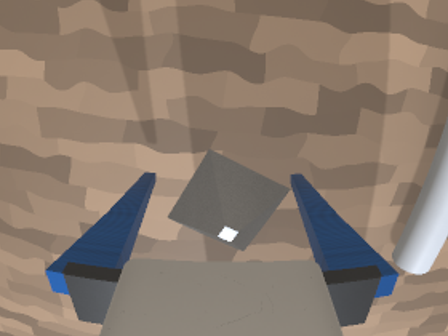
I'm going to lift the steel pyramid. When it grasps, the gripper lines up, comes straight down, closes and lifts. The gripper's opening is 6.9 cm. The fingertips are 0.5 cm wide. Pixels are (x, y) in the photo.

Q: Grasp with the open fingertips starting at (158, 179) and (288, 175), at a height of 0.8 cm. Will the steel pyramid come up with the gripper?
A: No
